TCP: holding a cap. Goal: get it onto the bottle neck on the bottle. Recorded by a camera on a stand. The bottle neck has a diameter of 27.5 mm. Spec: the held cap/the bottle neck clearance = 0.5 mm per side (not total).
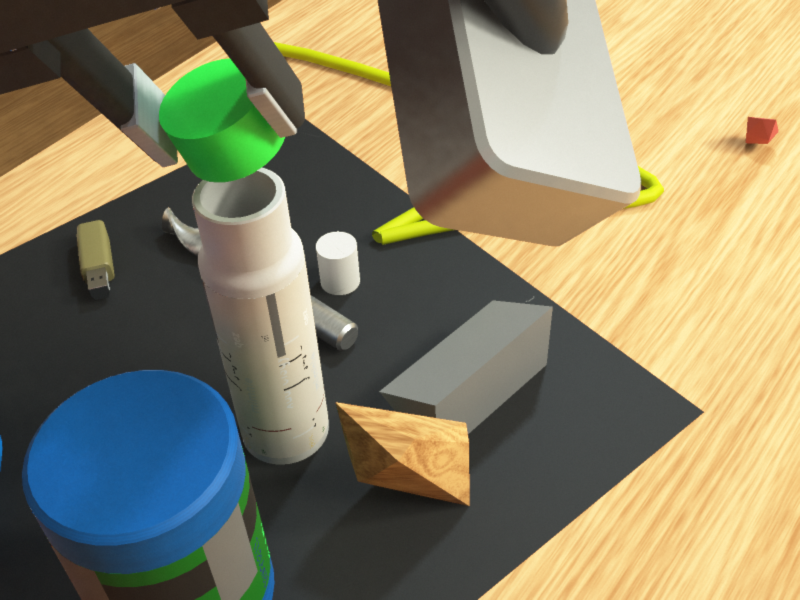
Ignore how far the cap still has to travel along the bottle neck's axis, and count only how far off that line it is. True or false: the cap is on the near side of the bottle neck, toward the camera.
False
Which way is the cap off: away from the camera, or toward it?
away
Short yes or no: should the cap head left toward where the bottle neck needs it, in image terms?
Yes
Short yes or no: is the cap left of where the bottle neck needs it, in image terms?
No
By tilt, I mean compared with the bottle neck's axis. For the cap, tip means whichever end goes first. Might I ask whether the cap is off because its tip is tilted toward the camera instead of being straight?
No
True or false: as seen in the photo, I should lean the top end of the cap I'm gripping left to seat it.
False
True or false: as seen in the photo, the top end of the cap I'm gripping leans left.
True
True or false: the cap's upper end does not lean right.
true
